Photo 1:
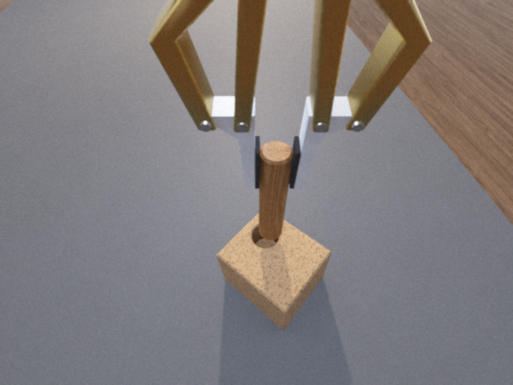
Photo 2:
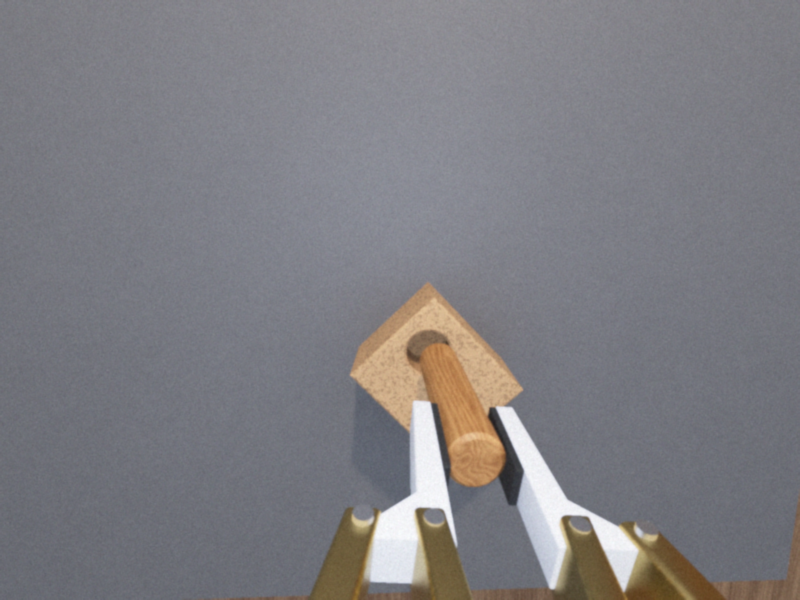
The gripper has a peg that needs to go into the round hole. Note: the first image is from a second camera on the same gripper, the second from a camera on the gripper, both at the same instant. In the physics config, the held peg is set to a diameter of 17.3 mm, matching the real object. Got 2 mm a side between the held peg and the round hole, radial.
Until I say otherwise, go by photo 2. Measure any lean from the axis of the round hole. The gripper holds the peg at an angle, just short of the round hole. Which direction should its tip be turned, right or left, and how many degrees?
Right, 2.5 degrees
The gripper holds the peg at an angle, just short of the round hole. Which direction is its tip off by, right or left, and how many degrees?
Left, 2.5 degrees
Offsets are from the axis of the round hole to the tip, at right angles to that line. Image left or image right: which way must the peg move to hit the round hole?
Image left
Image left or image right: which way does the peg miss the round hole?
Image right
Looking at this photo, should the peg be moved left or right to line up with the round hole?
It should be moved left.
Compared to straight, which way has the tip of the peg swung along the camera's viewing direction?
Toward the camera
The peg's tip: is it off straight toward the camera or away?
Toward, by 2.0°.
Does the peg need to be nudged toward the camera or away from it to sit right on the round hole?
Toward it
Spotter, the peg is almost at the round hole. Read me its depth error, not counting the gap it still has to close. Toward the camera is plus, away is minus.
-1.7 mm
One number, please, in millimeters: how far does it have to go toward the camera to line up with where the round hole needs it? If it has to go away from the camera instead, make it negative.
+1.7 mm
